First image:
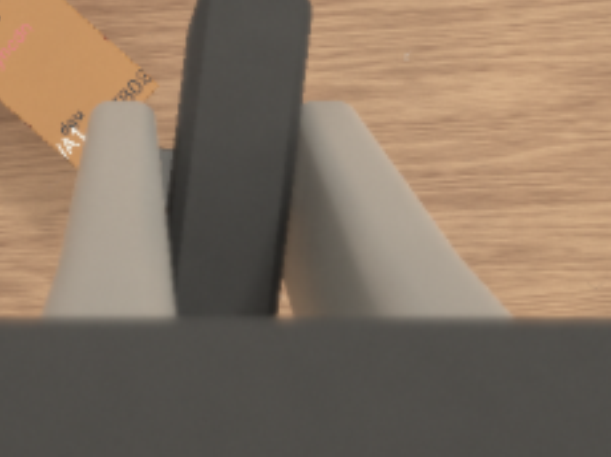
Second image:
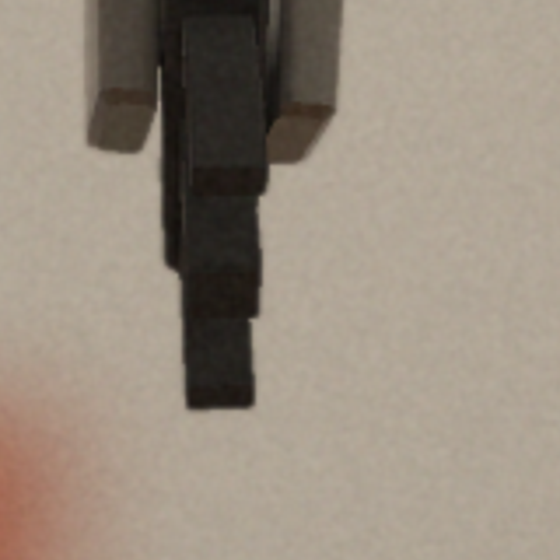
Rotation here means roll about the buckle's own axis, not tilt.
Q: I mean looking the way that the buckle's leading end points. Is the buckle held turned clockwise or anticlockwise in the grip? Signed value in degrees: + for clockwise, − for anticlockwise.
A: 7

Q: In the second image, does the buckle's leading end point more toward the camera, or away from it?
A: Toward

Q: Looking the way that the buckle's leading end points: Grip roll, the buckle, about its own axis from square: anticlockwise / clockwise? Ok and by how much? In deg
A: Clockwise, 7 degrees

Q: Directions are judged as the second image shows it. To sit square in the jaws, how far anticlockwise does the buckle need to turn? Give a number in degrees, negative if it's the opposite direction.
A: -7
